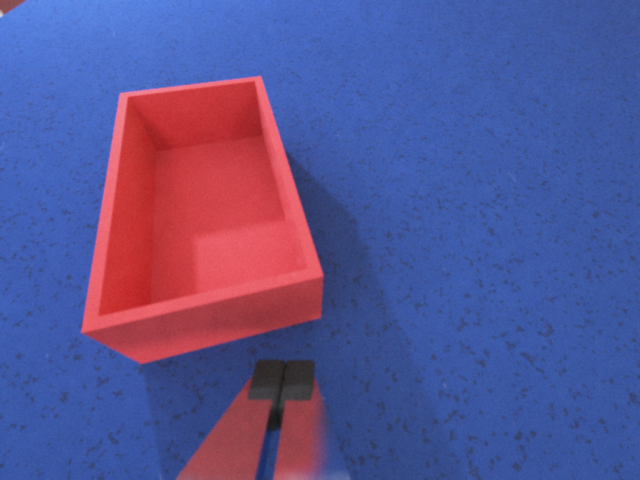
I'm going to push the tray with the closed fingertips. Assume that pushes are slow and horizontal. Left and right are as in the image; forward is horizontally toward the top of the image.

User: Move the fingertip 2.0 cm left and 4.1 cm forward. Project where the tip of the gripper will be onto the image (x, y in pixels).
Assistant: [243, 266]

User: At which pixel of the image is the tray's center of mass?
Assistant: [214, 202]

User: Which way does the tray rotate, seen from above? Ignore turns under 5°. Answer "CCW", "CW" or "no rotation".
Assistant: no rotation

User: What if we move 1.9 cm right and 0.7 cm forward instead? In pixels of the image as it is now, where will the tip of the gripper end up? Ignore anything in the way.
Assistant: [339, 348]

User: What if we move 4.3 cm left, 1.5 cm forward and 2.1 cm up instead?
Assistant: [148, 305]

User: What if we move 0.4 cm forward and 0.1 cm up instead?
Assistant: [286, 355]
